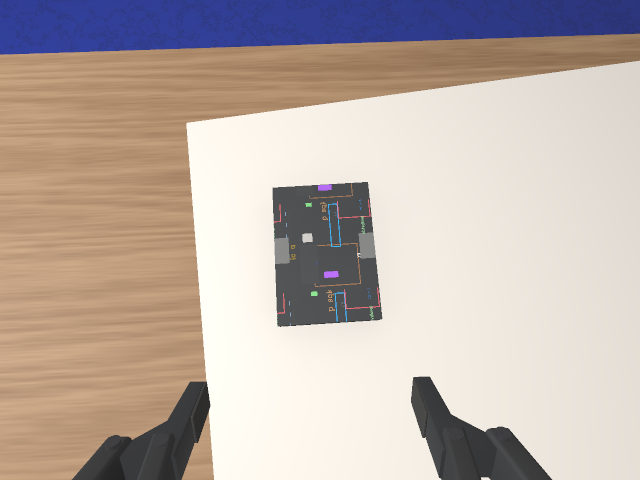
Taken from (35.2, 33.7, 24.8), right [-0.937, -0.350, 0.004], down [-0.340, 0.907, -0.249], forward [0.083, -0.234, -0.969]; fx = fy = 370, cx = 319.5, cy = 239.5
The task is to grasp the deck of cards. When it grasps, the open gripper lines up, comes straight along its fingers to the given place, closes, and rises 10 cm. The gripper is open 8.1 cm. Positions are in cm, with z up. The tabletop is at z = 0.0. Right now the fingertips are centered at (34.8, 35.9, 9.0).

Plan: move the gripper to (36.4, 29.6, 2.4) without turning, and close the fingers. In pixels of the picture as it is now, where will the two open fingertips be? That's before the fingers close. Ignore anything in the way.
(258, 265) and (389, 263)

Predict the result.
The fingers miss it, and close on air.

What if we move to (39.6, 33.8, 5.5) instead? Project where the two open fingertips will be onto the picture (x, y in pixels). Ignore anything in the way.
(160, 308) and (317, 305)

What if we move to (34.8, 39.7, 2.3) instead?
(214, 446) and (361, 442)

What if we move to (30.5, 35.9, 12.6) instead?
(307, 466) and (579, 460)

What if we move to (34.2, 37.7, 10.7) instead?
(188, 460) and (424, 455)

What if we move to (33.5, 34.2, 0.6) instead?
(276, 354) and (405, 351)

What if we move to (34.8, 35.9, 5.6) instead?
(228, 382) and (394, 379)

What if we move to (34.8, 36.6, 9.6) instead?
(196, 414) and (410, 410)

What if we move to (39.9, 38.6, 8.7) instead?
(65, 412) and (267, 408)
